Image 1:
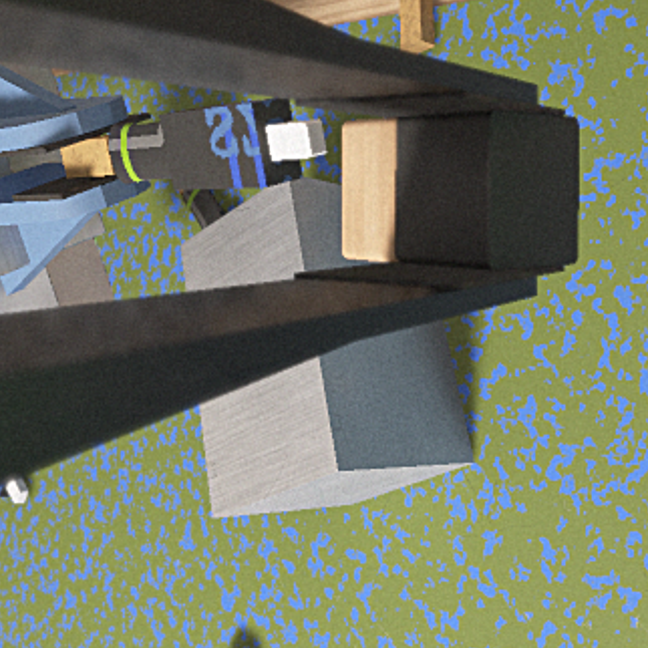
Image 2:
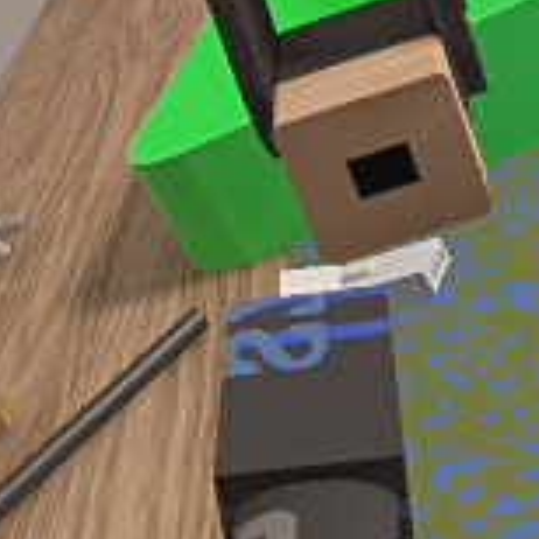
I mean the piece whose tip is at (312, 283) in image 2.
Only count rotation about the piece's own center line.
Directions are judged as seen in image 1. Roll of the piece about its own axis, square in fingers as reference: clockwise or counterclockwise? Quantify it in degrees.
clockwise, 7°
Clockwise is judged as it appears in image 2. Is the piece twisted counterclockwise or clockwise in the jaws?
counterclockwise
